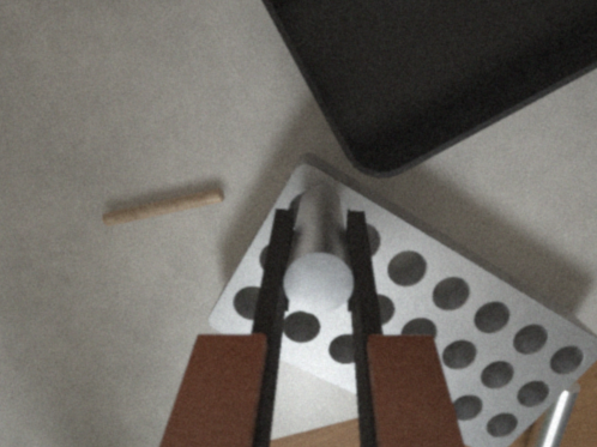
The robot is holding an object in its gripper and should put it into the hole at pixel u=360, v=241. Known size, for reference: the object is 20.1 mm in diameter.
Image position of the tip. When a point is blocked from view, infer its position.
(320, 204)
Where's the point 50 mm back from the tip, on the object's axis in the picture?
(319, 244)
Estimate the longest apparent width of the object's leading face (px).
41 px
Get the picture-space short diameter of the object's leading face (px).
39 px
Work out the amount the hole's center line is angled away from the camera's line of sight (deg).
23°
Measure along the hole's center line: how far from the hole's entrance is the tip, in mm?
3.3 mm
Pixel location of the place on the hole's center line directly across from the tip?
(360, 244)
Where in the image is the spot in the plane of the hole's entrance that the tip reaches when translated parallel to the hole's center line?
(320, 203)
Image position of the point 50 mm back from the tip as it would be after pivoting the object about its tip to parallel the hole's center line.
(319, 244)
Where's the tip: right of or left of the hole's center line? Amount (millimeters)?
Left, 17.6 mm
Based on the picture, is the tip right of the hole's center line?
No
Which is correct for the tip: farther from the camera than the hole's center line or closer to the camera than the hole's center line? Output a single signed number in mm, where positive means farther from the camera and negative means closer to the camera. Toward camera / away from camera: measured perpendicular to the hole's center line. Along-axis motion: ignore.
-23.9
